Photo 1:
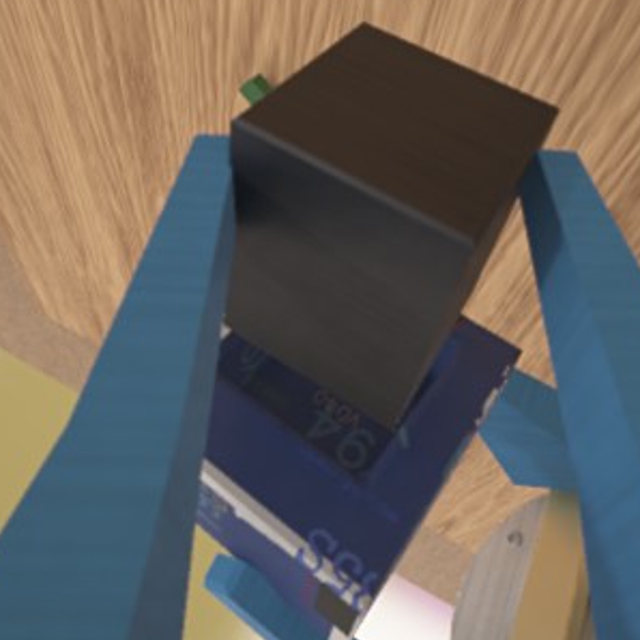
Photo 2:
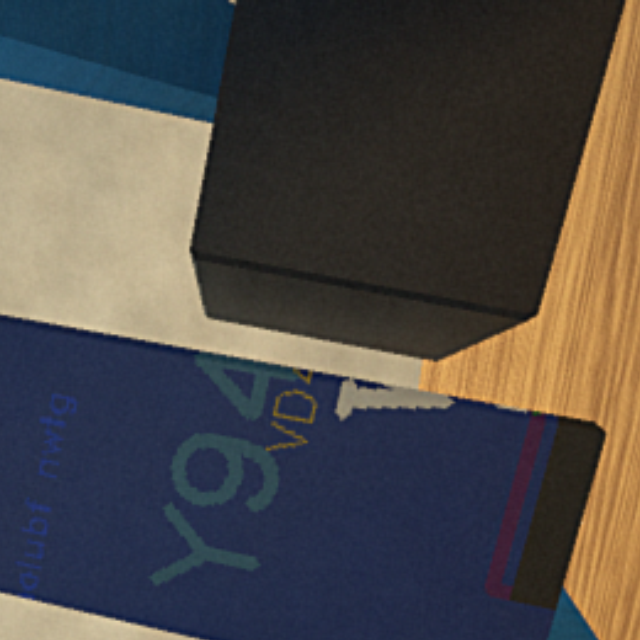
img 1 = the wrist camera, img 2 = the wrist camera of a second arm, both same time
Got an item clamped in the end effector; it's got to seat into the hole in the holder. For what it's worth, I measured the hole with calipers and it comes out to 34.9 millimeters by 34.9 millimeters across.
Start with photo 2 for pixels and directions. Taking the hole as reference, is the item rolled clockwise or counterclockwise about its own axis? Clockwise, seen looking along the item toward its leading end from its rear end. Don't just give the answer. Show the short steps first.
Across its leading end, its midline runs from [202, 294] to [473, 345]
Matched to the hole, that would run from [203, 296] to [477, 343]
So it's rolled about 5° counterclockwise
=> counterclockwise
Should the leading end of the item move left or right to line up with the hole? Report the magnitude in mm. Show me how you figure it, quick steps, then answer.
Leading end at [336, 319], hole at [298, 407]
Gap along the axis ≈ 10.8 mm
Pushed straight in, it lands at [316, 411]
Its miss has a component of 18.3 px right
Scale that way ≈ 8.32 px/mm
Offset = 18.3 / 8.32 = 2.2 mm
=> left, 2.2 mm
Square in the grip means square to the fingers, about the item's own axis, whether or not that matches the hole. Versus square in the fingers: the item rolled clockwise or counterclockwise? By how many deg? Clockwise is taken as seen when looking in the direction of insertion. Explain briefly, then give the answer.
Across its leading end, its midline runs from [202, 294] to [473, 345]
Square in the fingers, that would run from [219, 282] to [436, 351]
So it's rolled about 30° clockwise
=> clockwise, 30 degrees
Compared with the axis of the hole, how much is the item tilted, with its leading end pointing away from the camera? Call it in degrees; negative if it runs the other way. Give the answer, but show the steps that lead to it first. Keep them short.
Leading end at [336, 319]
30 mm back along its center line: [400, 39]
If it were straight, that would be at [399, 46]
The difference has a component of 7.7 px toward the camera
At about 5.59 px/mm, that's 7.7 / 5.59 = 1.4 mm
Its rear end leans asin(1.4 / 30) = 3° that way, so its leading end points away from the camera
=> 3
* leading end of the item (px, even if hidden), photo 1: [354, 311]
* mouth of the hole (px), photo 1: [340, 351]
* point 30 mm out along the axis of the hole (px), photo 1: [360, 247]
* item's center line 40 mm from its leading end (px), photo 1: [399, 146]
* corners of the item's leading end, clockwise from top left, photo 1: [326, 220], [466, 297], [390, 427], [228, 326]
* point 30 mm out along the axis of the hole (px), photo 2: [356, 146]
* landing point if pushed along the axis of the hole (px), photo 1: [347, 344]
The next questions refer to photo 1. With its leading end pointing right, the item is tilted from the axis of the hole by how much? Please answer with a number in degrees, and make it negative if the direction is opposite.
-2
